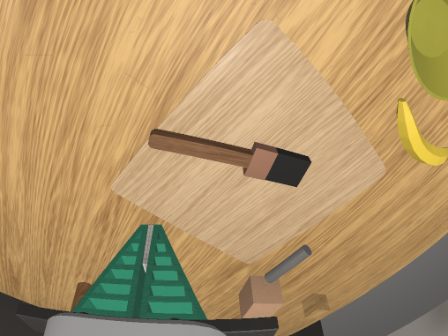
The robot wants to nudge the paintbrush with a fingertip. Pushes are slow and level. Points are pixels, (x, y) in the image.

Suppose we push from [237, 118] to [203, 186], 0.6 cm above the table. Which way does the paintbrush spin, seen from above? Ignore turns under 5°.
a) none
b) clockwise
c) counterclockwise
c
